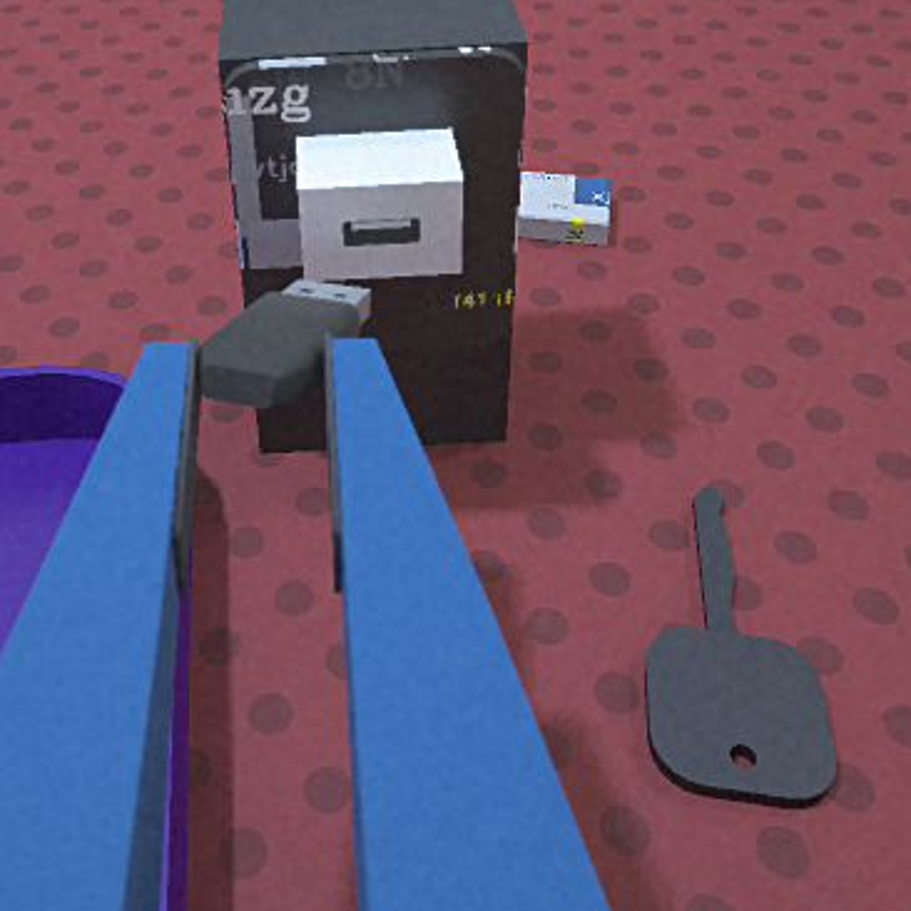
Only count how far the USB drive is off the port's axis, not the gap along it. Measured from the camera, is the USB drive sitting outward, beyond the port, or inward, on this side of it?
Outward
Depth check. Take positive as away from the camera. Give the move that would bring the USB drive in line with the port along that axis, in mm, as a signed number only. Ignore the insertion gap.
-2.8
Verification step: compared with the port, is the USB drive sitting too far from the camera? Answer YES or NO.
YES
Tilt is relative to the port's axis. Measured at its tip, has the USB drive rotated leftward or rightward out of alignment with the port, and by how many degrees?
Rightward, 16.7°
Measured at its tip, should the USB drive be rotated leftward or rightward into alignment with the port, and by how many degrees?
Leftward, 16.7°
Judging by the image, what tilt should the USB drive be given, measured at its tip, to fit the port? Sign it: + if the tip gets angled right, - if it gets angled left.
-16.7°
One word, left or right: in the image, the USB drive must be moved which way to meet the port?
right
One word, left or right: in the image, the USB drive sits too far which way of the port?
left
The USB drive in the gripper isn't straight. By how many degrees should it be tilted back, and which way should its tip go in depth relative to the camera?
25.4°, tip toward the camera
